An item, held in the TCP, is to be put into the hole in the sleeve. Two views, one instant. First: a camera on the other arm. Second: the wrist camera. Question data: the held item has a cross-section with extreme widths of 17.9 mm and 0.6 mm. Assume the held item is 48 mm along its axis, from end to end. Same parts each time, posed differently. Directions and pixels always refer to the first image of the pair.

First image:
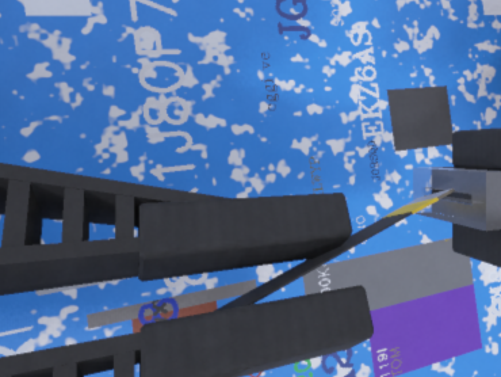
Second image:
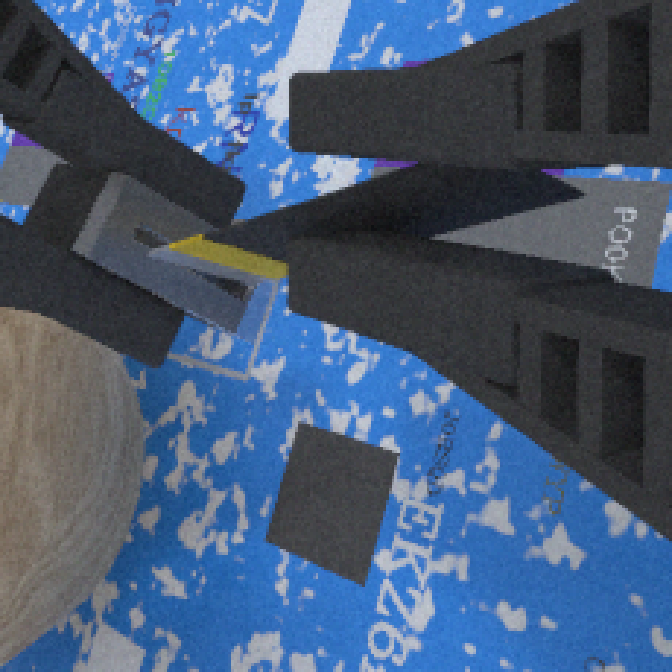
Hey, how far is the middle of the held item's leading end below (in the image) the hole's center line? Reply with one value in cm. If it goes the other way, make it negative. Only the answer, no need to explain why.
0.0

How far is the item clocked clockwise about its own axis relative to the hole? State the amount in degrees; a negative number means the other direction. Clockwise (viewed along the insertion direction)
-12.8

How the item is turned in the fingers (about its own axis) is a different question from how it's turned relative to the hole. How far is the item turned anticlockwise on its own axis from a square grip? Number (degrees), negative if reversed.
-18.6

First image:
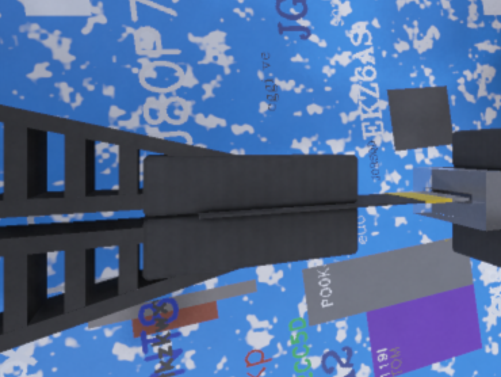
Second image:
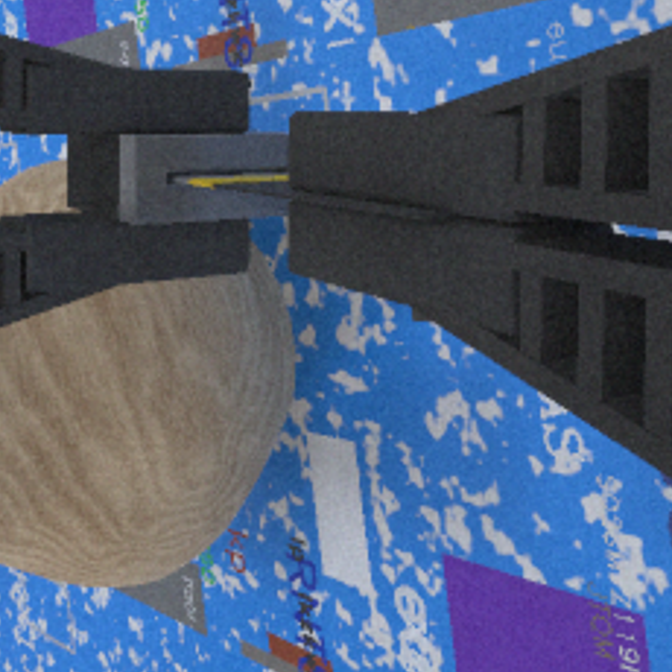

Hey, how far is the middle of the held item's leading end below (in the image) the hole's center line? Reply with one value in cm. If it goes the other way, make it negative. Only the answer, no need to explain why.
0.0

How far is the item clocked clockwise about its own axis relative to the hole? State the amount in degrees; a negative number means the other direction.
0.0

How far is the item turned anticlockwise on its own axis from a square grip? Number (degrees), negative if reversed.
0.0

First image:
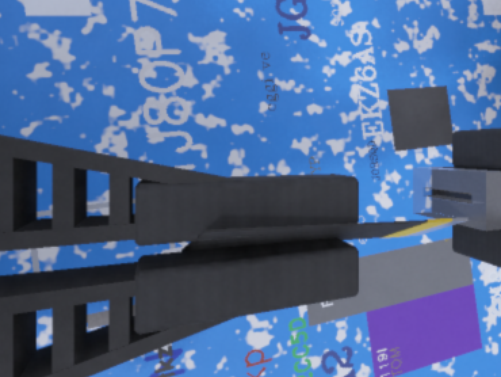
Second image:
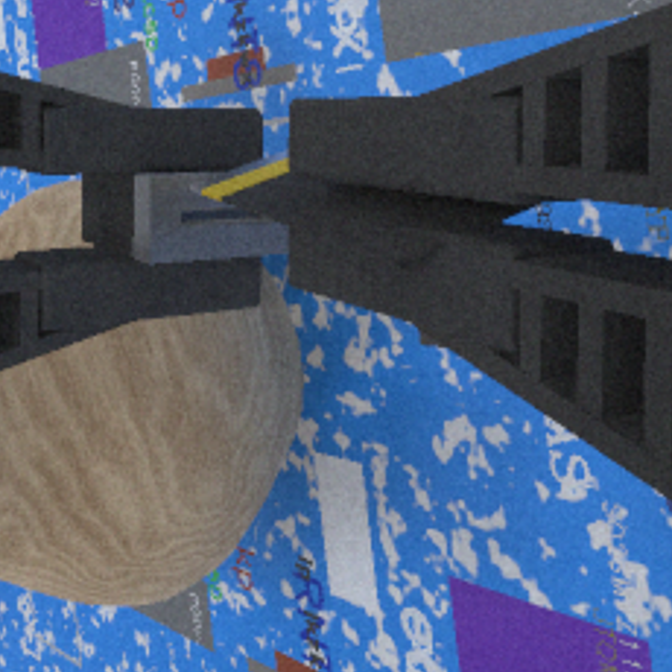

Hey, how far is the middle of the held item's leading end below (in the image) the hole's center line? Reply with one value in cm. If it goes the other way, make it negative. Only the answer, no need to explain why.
+0.7

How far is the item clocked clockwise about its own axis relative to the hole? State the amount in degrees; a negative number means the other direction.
-18.2

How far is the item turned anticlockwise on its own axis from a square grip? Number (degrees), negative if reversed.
+17.8

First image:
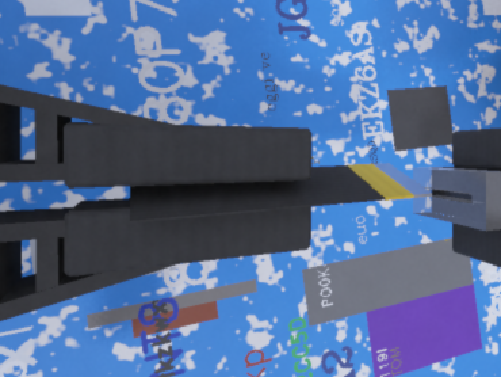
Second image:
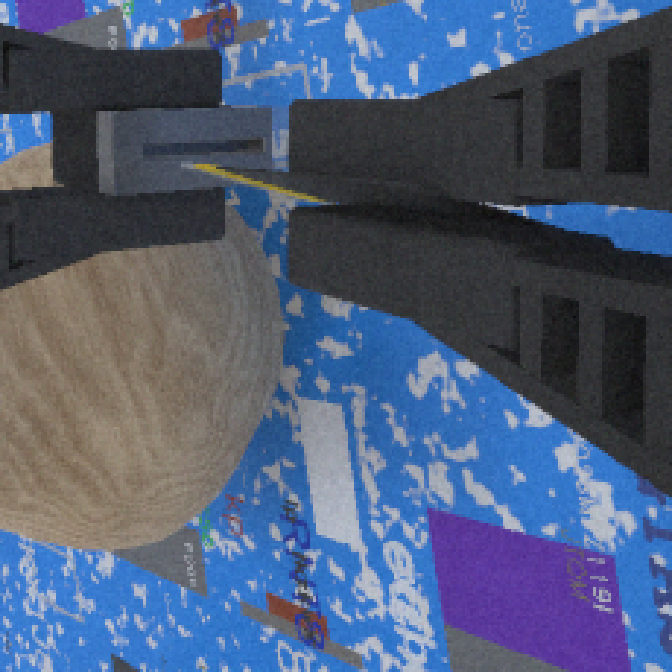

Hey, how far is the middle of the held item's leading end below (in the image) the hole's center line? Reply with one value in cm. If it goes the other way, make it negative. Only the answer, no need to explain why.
-0.4

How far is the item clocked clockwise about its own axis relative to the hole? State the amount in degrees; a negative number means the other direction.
+17.5

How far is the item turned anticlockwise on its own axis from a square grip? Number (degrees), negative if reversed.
-15.6

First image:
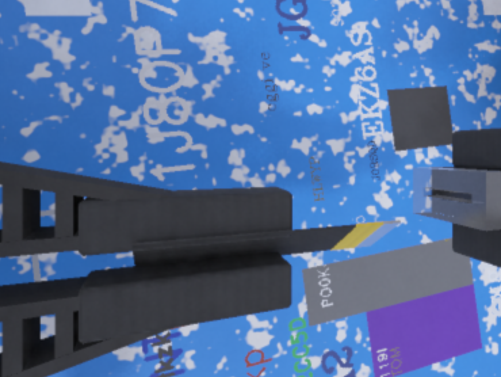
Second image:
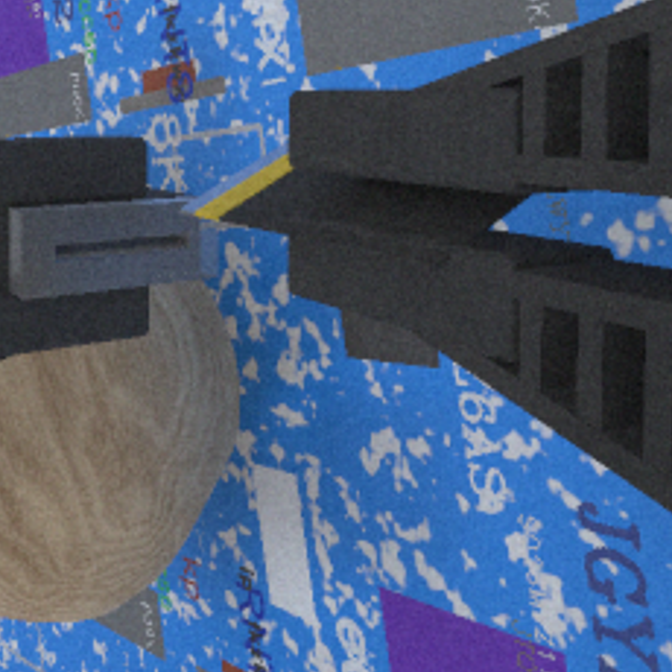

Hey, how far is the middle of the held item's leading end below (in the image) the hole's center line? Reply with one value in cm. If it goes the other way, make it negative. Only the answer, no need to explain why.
+0.7

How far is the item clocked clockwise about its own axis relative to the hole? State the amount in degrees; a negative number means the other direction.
-26.1

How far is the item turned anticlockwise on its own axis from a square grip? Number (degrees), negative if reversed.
+27.1

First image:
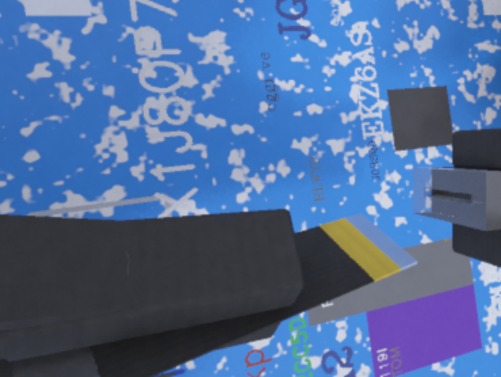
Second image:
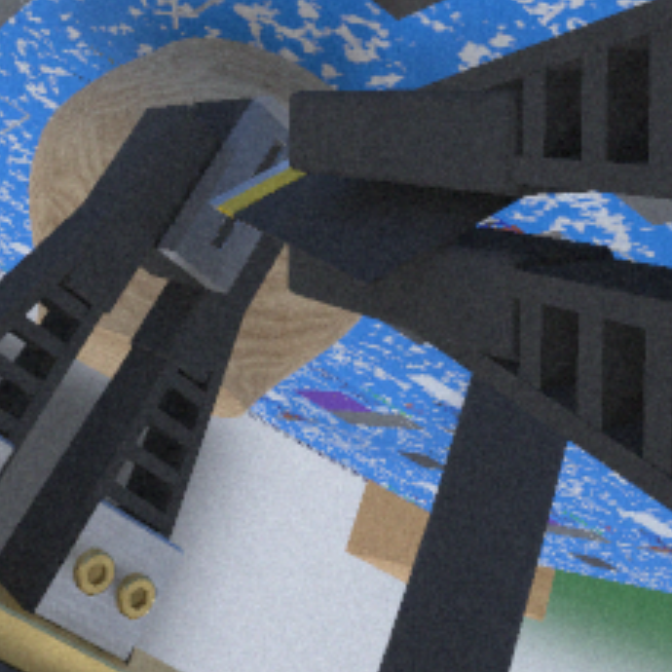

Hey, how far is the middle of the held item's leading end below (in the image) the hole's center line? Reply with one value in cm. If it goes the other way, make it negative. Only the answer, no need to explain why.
+0.7

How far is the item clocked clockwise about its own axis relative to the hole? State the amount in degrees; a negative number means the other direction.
+25.5

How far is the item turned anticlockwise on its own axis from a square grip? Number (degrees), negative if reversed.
+26.6
